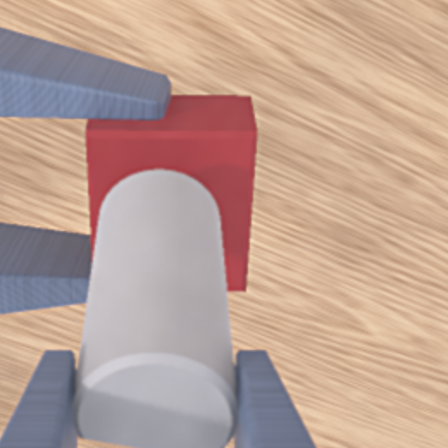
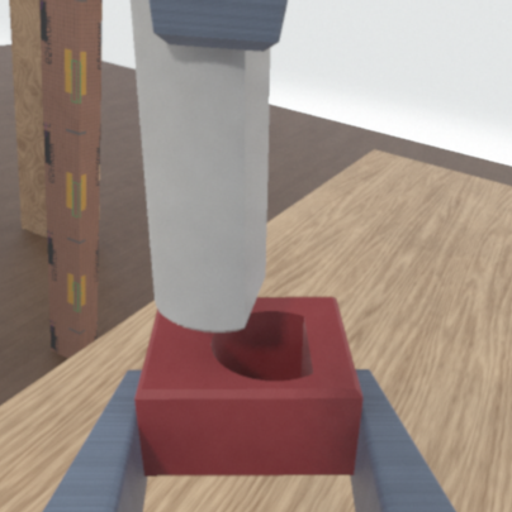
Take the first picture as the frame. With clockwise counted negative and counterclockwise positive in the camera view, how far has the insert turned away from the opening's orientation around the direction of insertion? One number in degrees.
-12°
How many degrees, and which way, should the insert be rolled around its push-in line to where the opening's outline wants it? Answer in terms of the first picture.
12° counterclockwise.
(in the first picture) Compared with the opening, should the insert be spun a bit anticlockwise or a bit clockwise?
anticlockwise
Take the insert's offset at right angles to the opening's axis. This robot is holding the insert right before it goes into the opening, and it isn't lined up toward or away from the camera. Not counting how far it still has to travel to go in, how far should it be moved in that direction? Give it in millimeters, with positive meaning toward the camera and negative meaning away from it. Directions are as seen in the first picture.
-11 mm
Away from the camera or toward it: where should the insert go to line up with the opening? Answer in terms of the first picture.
Away from it
